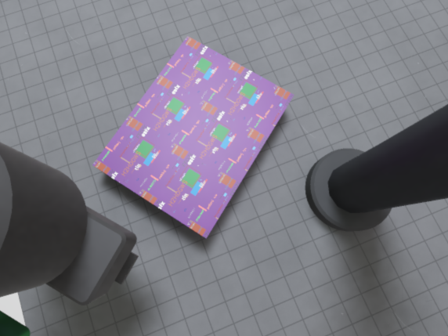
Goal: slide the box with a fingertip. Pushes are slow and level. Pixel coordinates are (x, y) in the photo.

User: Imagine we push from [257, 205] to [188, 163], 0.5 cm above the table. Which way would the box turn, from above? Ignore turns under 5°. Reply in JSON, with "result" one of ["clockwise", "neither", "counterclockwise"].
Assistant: {"result": "clockwise"}
